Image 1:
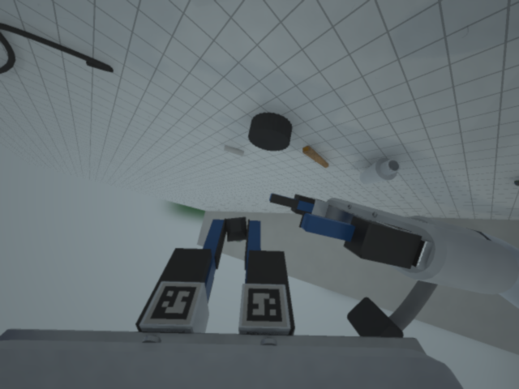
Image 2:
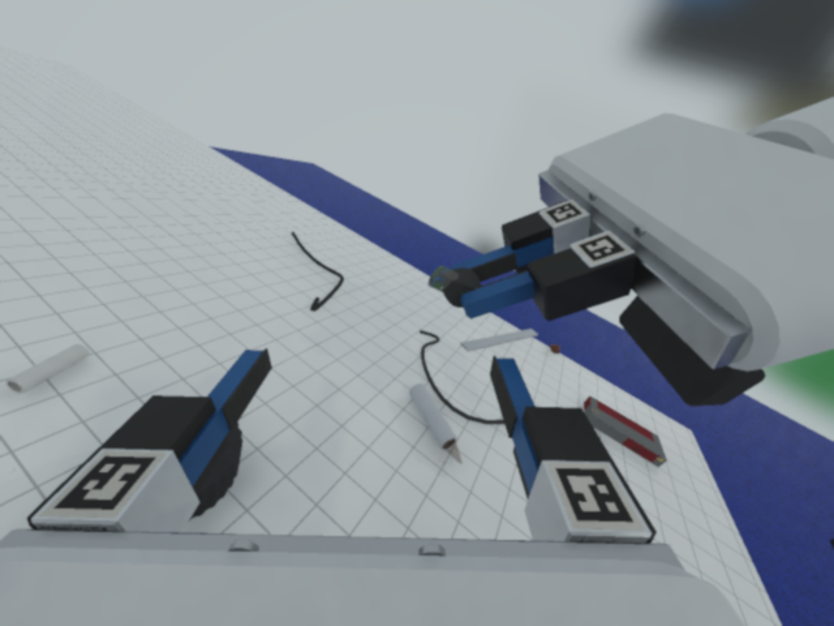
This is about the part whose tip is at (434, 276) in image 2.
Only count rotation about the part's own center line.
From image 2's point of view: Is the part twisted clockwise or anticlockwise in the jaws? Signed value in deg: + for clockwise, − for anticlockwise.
+8
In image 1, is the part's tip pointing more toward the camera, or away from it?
Away
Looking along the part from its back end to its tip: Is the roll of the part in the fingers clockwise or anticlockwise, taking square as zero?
Anticlockwise
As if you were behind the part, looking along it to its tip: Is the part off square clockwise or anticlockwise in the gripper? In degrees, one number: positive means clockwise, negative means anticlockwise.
-8
